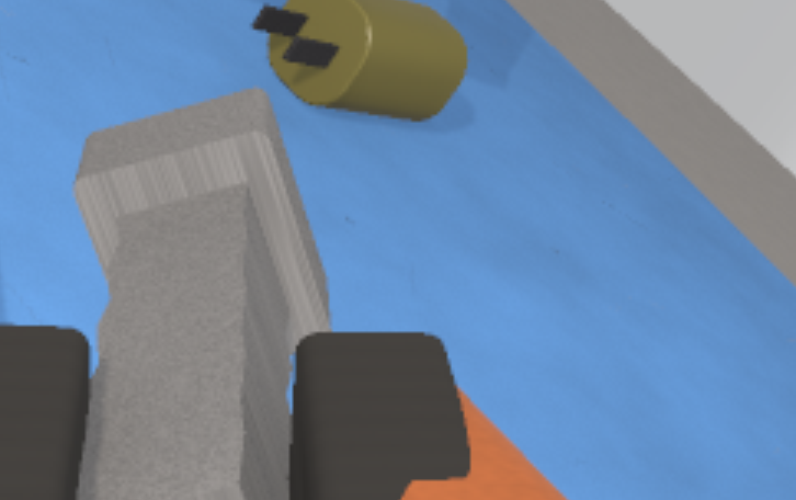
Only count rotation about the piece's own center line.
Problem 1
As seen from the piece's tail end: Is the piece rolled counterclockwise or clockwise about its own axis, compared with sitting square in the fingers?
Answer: Counterclockwise

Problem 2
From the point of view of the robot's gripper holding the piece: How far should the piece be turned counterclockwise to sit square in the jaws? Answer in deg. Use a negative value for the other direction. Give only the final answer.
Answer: -19

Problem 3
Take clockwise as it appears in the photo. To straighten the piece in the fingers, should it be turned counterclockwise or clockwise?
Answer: Clockwise

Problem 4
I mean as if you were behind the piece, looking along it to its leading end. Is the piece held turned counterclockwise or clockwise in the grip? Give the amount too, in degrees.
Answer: Counterclockwise, 19 degrees
